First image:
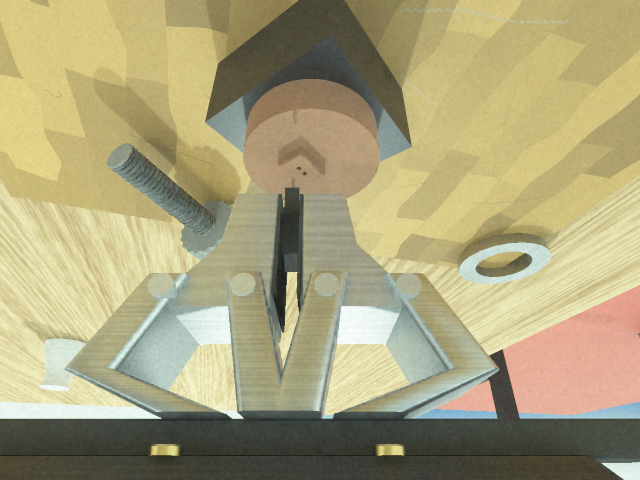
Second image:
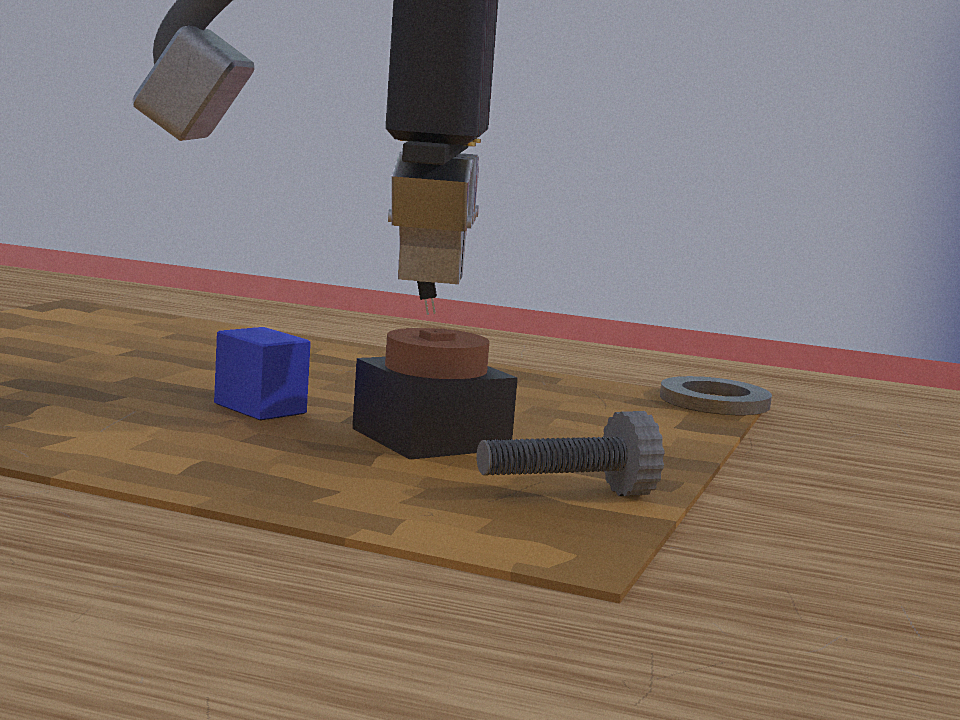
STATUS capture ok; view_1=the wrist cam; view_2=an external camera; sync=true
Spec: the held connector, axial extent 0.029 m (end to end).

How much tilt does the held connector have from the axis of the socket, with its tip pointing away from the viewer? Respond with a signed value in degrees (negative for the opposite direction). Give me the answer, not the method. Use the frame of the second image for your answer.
-3
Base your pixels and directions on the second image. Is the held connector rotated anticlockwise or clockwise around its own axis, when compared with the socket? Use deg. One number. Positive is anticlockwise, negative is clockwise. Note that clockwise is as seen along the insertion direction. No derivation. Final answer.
-36
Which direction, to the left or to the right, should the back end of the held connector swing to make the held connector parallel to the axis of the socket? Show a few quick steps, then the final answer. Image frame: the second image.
Tip at [431, 314]
10 mm back along its center line: [426, 287]
If it were straight, that would be at [433, 287]
The difference has a component of 6.3 px to the left
At about 2.71 px/mm, that's 6.3 / 2.71 = 2.3 mm
Its back end leans asin(2.3 / 10) = 13° that way, so its tip points to the right
Answer: right
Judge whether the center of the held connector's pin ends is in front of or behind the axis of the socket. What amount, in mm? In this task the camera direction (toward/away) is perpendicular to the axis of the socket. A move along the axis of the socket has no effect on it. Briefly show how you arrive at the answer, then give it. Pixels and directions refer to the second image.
The second image: tip at [431, 314], socket at [437, 330]
The first image: tip at [293, 182], socket at [301, 171]
Let g be the gap along the axis, d the offset away from the second image's camera, and s the offset to the right in the second image
s ≈ -2.8 mm
In the second image it looks 6.0 mm out along the axis: 0.98 g + 0.18 d = 6.0
In the first image it looks -2.1 mm across the axis (right is positive): 0.99 d + 0.13 s = -2.1
Solving: g = 6.4 mm, d = -1.8 mm
Answer: in front, 1.8 mm
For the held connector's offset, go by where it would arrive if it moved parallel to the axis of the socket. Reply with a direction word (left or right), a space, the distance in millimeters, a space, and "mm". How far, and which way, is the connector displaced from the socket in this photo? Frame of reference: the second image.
left 2.8 mm
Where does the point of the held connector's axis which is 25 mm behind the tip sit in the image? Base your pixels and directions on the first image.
[291, 249]
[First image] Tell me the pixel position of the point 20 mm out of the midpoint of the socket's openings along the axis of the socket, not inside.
[299, 230]
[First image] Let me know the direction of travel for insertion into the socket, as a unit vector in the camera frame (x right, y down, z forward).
[0.00, -0.85, 0.53]
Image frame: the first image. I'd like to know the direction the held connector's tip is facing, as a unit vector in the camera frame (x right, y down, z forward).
[-0.03, -0.70, 0.72]
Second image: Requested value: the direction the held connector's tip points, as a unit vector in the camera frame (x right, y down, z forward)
[0.16, 0.98, 0.15]
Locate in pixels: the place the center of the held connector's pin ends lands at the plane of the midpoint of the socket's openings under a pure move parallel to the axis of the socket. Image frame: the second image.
[430, 331]
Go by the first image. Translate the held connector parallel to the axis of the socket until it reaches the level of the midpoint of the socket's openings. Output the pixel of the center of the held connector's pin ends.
[294, 164]
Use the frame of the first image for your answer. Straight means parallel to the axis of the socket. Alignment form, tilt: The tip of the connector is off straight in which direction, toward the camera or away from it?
The tip is off straight by 14° away from the camera.
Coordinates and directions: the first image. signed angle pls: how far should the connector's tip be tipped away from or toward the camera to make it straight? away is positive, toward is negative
-14°
